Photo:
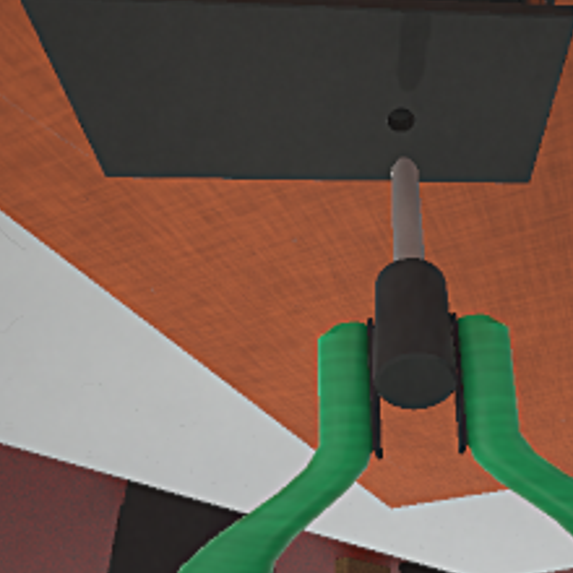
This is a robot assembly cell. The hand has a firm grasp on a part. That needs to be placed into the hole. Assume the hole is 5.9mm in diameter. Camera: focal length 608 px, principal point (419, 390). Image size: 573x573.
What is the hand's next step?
Tilt the part's back end 13.1° farther from the camera, pivoting on its tip. Then push it straight in.
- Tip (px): (404, 164)
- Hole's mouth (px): (401, 120)
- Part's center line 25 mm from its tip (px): (407, 235)
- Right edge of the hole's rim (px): (414, 119)
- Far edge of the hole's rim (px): (401, 132)
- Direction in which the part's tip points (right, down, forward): [-0.04, -0.75, 0.67]
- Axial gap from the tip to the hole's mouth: 14 mm
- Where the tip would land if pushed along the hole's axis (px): (401, 120)
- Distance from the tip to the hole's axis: 0 mm
